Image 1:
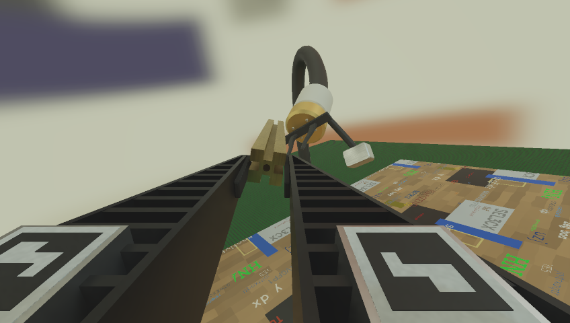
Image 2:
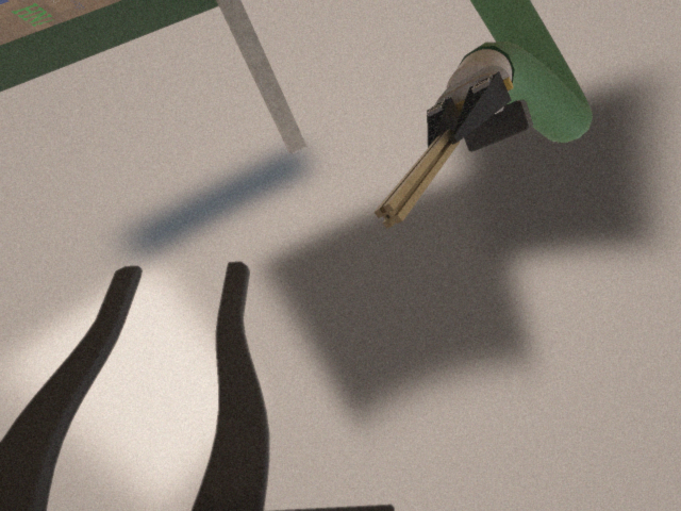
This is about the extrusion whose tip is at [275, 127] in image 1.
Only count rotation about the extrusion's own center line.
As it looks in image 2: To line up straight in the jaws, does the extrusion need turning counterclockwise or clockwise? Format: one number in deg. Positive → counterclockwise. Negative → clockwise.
-9.3
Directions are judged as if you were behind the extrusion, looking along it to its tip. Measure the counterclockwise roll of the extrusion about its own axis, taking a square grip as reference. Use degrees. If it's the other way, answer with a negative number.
-9.3
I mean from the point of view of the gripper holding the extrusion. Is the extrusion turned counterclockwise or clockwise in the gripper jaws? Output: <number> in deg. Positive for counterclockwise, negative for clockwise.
-9.3
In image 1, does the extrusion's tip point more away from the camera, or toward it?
Away
